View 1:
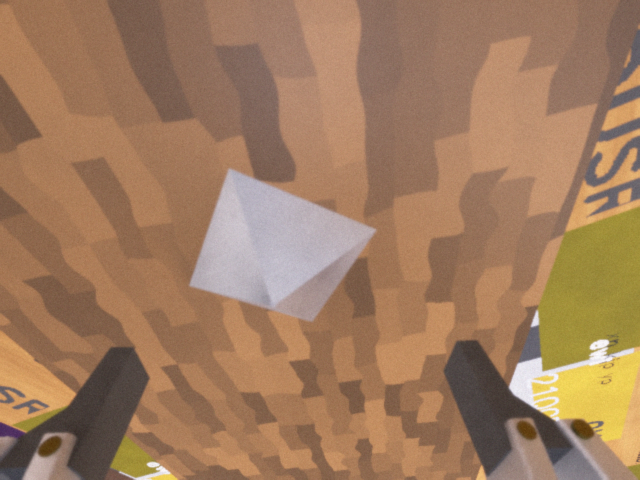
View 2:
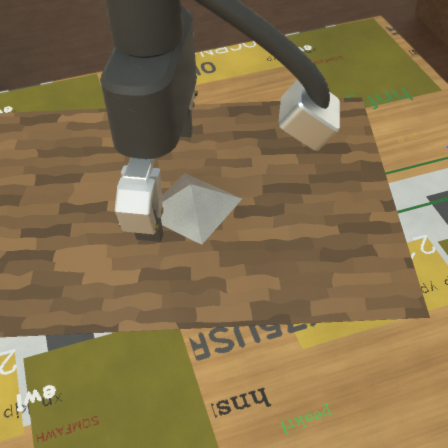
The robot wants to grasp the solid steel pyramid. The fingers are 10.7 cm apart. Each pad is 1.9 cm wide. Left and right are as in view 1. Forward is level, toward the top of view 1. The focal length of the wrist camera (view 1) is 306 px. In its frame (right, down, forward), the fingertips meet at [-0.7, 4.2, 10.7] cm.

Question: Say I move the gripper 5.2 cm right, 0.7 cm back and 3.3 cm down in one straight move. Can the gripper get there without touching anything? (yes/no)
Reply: no

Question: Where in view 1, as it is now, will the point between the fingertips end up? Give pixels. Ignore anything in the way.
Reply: [414, 300]

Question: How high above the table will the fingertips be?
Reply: 0.3 cm

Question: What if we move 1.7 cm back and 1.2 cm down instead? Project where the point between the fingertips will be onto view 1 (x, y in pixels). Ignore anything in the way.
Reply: [301, 357]

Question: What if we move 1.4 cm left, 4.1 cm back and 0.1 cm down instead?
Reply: [270, 415]

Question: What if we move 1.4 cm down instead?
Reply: [299, 326]
